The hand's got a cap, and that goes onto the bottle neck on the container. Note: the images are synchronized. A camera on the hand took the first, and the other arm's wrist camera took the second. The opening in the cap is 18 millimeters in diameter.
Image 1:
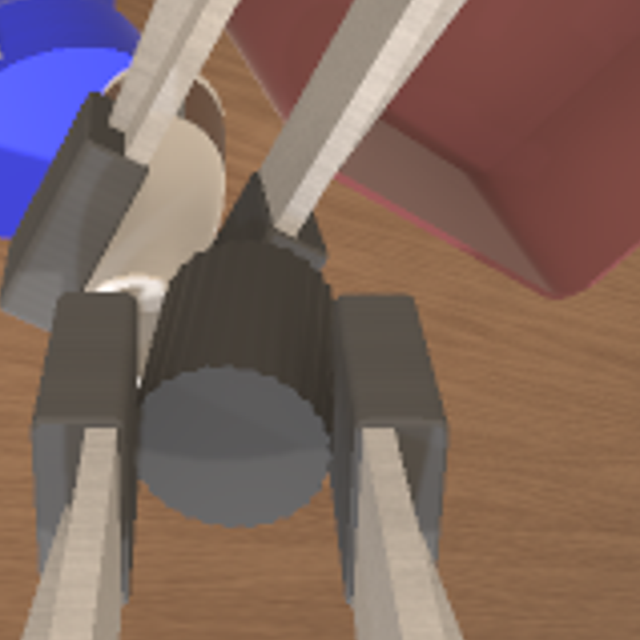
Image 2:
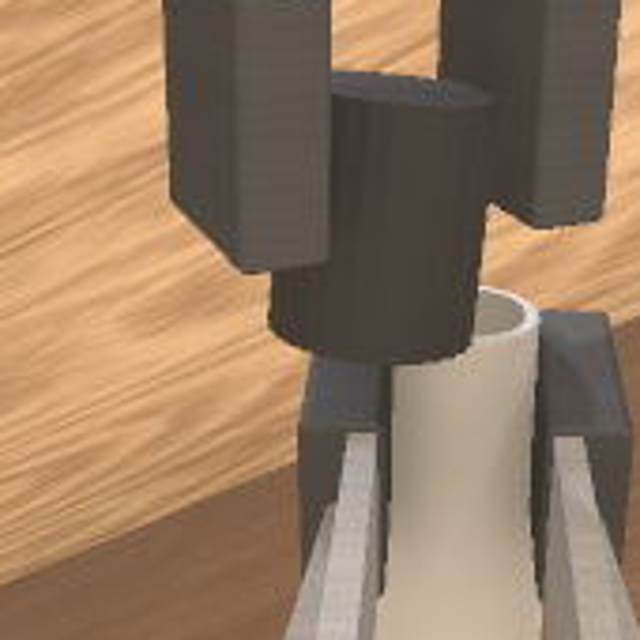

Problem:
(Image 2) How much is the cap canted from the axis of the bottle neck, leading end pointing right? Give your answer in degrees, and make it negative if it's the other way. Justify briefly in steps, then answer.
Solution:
Leading end at [370, 329]
20 mm back along its center line: [388, 148]
If it were straight, that would be at [373, 152]
The difference has a component of 13.9 px right
At about 9.62 px/mm, that's 13.9 / 9.62 = 1.4 mm
Its tail end leans asin(1.4 / 20) = 4° that way, so its leading end points left
=> -4
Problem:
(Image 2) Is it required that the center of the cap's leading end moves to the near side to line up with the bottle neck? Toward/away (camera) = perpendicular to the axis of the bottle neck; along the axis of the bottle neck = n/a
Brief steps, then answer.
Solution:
Image 2: leading end at [370, 329], bottle neck at [467, 311]
Image 1: leading end at [250, 316], bottle neck at [139, 333]
Let g be the gap along the axis, d the offset away from image 2's camera, and s the offset to the right in image 2
s ≈ -10.8 mm
In image 2 it looks -2.4 mm out along the axis: 0.92 g + 0.4 d + 0.02 s = -2.4
In image 1 it looks -3.4 mm out along the axis: 0.52 g + 0.79 d - 0.32 s = -3.4
Solving: g = 2.0 mm, d = -10.0 mm
=> No
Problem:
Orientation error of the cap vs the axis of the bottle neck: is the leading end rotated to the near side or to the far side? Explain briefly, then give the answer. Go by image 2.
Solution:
If it were straight, the cap would be seen about 65° from end-on
It's seen about 71° from end-on
Its tail end leans 71 - 65 = 6° to the far side, so its leading end points to the near side
=> Near side
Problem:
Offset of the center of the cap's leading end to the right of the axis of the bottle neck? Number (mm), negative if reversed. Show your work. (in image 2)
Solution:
Leading end at [370, 329], bottle neck at [467, 311]
Gap along the axis ≈ 1.8 mm
Pushed straight on, it lands at [370, 344]
Its miss has a component of 95.8 px left
Scale that way ≈ 8.88 px/mm
Offset = 95.8 / 8.88 = 10.8 mm
=> -10.8
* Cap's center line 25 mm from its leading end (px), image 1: [230, 441]
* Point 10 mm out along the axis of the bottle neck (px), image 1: [135, 375]
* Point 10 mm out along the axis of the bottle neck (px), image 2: [471, 230]
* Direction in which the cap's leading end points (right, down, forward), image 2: [-0.11, 0.97, 0.24]
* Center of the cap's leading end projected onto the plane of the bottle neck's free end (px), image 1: [250, 308]
